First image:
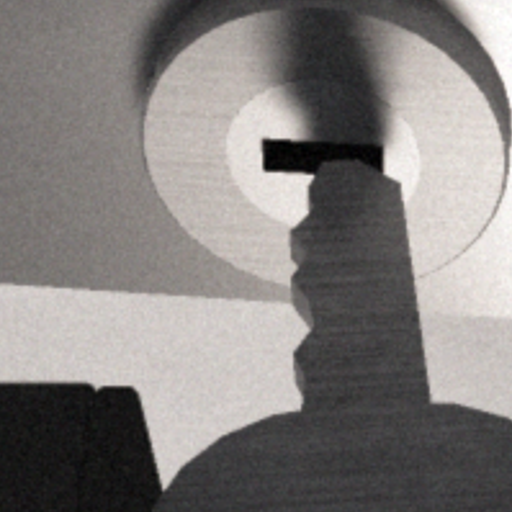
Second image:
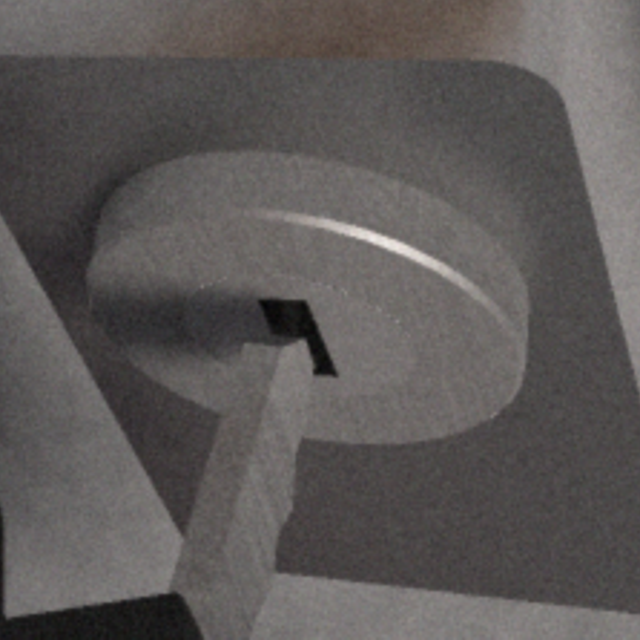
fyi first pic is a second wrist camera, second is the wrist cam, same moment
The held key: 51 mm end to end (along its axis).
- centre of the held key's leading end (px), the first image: (340, 174)
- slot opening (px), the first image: (323, 158)
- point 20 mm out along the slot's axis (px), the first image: (285, 353)
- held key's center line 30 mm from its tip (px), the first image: (368, 474)
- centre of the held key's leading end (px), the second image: (290, 349)
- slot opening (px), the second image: (298, 337)
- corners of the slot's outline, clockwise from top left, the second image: (256, 296), (307, 299), (339, 376), (290, 373)
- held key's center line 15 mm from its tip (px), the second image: (226, 574)
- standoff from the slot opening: 2 mm
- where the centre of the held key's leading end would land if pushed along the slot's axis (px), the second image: (294, 325)
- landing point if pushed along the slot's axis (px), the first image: (343, 160)
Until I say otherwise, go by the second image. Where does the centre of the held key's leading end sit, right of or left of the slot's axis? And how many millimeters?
0 mm
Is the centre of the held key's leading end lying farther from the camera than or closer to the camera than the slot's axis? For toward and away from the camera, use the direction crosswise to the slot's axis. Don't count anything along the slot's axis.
closer
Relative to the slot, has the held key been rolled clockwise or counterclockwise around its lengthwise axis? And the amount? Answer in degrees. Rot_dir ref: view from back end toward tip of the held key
counterclockwise, 1°
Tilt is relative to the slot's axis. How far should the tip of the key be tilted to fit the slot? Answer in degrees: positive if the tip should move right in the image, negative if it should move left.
-6°
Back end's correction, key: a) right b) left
a
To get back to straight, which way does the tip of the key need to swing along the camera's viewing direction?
Toward the camera
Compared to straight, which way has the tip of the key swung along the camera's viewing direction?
Away from the camera
